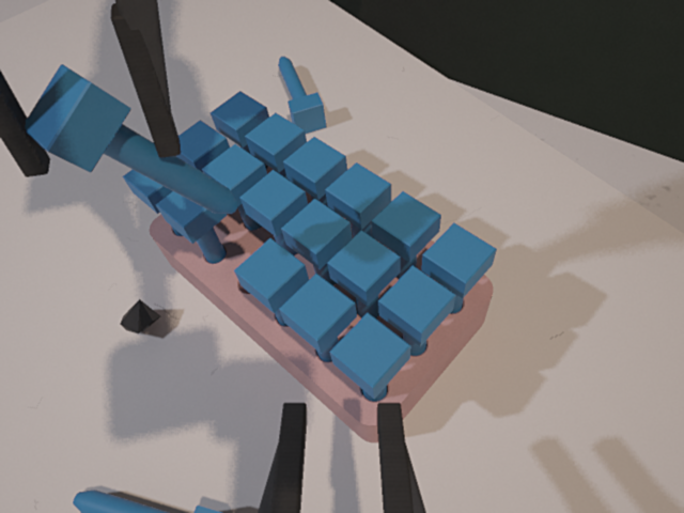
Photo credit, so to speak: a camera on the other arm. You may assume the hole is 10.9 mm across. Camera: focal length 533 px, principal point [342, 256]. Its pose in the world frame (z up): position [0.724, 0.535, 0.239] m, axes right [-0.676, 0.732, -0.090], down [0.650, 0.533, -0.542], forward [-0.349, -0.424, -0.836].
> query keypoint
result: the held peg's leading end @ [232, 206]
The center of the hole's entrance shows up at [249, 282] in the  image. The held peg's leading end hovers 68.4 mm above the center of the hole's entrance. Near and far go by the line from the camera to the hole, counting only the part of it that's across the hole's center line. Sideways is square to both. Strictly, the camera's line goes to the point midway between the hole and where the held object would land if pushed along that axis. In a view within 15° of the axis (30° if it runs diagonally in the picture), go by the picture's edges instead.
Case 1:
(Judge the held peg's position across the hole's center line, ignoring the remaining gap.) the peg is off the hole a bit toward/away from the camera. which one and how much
toward, 13 mm

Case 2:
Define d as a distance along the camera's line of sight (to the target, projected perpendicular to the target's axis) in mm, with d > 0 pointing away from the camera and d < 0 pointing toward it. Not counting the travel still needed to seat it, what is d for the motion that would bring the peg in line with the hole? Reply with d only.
13

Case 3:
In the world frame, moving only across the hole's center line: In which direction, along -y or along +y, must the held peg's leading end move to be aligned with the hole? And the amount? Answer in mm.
-y, 14 mm

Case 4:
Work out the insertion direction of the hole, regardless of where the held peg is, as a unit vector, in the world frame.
[0.00, 0.00, -1.00]

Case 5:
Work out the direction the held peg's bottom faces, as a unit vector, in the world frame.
[-0.42, 0.20, -0.88]

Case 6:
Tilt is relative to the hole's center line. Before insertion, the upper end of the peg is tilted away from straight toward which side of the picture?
Left

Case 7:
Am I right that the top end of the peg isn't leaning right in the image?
Yes

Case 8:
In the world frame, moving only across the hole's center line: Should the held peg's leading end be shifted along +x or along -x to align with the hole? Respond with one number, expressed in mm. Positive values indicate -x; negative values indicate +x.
-1

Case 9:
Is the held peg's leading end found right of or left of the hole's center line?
Right

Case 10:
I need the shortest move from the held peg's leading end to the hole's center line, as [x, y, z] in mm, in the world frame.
[0.6, -14.3, 0.0]
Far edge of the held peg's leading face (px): [229, 201]
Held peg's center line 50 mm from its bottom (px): [108, 136]
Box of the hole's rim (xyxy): [238, 273, 261, 293]
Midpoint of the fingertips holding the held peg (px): [105, 158]
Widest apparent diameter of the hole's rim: 24 px
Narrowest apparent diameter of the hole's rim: 19 px
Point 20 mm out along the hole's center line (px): [239, 260]
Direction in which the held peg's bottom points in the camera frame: [0.51, 0.31, 0.80]
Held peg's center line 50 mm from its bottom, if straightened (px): [183, 92]
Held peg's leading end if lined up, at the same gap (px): [205, 188]
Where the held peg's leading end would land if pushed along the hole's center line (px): [271, 299]
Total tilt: 28°
